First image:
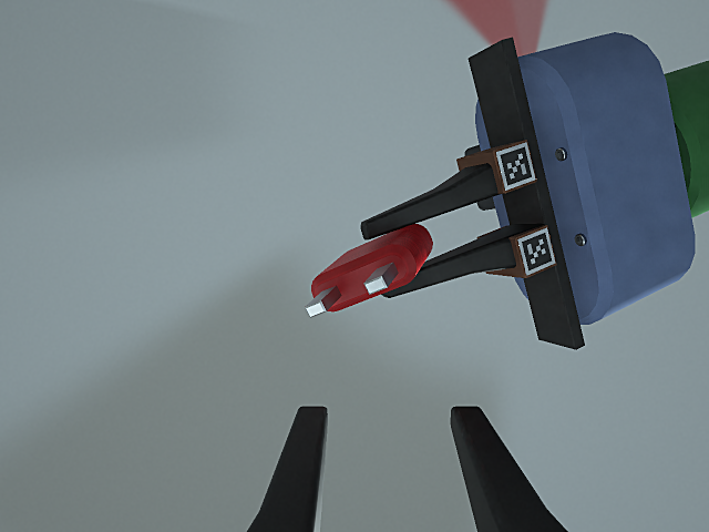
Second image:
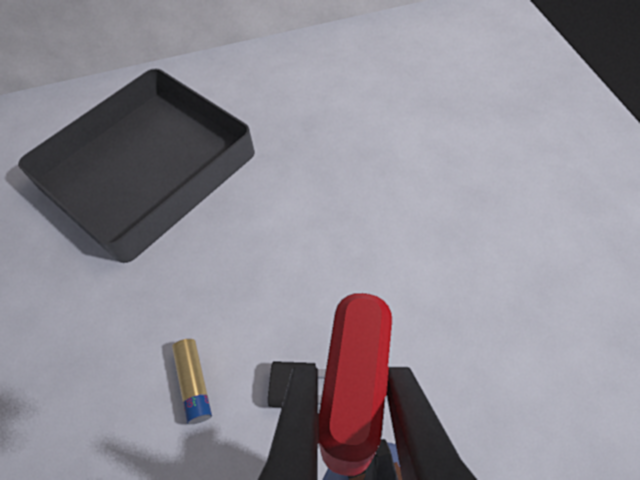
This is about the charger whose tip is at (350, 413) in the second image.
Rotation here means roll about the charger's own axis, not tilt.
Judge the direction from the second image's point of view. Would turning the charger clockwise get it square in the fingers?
no
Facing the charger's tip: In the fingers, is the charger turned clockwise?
no
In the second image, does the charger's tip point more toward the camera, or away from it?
away
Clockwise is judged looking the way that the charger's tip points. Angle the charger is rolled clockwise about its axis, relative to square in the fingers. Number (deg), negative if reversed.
+9
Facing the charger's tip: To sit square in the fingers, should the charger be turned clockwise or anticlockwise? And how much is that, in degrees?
clockwise, 9°
